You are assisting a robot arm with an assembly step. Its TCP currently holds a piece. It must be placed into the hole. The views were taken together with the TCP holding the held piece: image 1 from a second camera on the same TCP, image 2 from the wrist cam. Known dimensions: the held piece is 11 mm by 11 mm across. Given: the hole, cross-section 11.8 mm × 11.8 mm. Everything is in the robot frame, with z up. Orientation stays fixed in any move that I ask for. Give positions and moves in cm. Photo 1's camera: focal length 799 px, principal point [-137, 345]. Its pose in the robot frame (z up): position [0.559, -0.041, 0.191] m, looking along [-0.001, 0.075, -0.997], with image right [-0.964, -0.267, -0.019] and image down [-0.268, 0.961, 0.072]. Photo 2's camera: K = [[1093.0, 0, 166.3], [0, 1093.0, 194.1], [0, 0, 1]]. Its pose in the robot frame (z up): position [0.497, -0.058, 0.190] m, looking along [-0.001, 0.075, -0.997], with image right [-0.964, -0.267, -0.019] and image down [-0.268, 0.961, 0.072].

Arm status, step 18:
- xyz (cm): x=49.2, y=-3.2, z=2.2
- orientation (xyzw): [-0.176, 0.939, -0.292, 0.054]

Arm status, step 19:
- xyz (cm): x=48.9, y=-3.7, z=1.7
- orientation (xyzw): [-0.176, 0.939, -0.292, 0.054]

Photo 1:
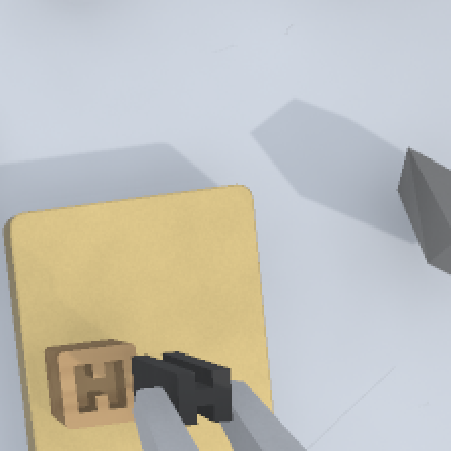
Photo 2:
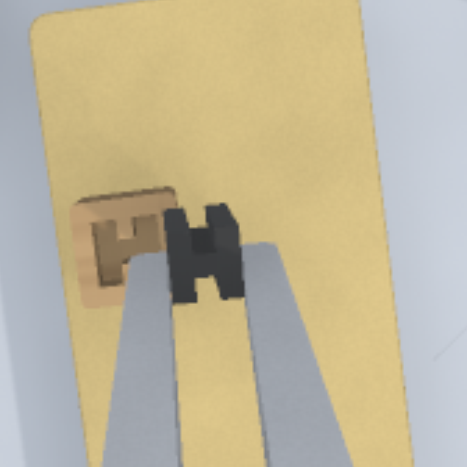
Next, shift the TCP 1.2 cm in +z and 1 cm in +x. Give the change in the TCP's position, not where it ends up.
x=1.0, y=0.0, z=1.2

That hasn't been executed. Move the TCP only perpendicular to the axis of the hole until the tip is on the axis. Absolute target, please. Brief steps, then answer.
Now at x=48.9, y=-3.7, z=1.7
Move by x=1.1, y=0.6, z=0.0
x: 48.9 + 1.1 = 50.0
y: -3.7 + 0.6 = -3.1
z: 1.7 + 0.0 = 1.7
Final answer: x=50.0, y=-3.1, z=1.7

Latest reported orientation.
[-0.176, 0.939, -0.292, 0.054]
